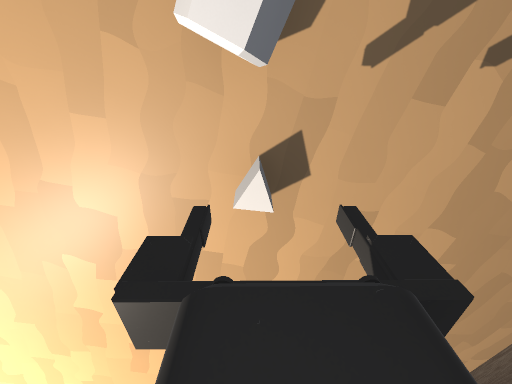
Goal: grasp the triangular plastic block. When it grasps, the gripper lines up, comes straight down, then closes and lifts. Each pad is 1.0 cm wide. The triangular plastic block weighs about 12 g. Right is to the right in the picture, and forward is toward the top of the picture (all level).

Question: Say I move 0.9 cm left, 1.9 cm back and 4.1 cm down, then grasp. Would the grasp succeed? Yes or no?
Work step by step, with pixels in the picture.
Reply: Open fingertips: [210, 202] and [298, 202]
Their height above the table: 3.7 cm
Way in: clear.
Between the pads: nothing. They close 1.0 cm short of it.
Answer: No
